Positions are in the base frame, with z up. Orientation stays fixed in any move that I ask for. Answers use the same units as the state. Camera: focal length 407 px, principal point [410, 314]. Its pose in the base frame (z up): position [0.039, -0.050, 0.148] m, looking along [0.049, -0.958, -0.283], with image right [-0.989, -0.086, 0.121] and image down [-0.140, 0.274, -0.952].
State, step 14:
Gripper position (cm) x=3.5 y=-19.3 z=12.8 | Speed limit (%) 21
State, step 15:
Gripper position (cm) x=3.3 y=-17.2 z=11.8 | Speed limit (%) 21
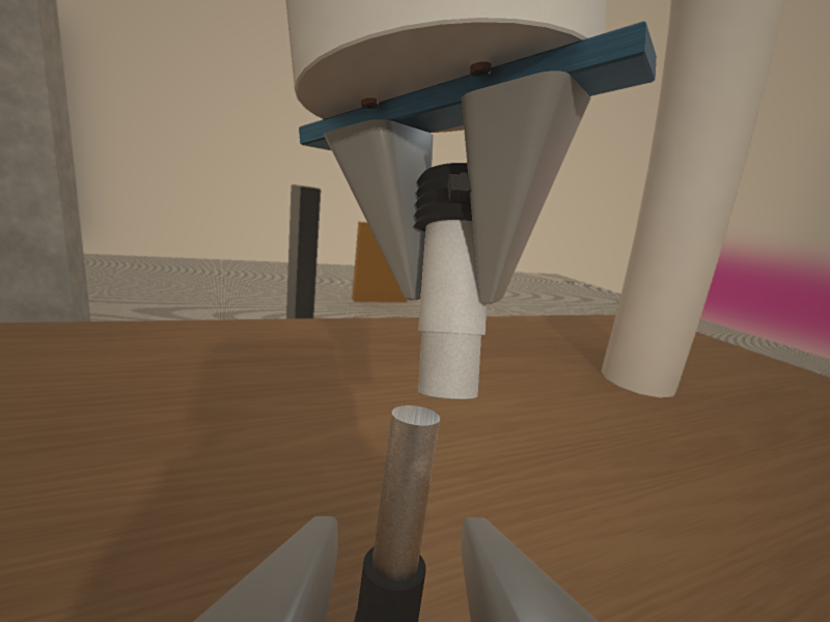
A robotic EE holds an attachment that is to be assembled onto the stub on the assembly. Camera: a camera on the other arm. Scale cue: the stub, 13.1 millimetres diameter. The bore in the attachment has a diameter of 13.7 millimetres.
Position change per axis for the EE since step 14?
x=-0.2 y=2.1 z=-1.0
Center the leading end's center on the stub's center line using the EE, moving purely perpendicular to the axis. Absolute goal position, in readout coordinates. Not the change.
x=4.1 y=-15.9 z=12.0
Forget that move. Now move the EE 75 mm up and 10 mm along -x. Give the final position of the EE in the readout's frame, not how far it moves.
x=2.3 y=-17.2 z=19.3
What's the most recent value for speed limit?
21%
